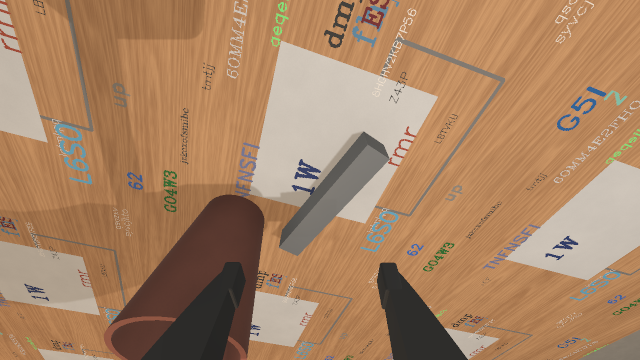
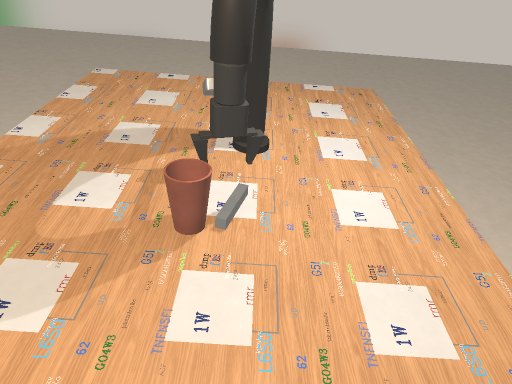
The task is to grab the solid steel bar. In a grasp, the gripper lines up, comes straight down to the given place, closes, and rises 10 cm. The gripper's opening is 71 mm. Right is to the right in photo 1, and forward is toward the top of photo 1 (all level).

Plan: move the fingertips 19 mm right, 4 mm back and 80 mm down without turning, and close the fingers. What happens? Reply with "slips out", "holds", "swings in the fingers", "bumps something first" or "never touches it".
holds

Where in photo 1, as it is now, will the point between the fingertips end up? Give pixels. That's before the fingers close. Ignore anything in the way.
(339, 189)
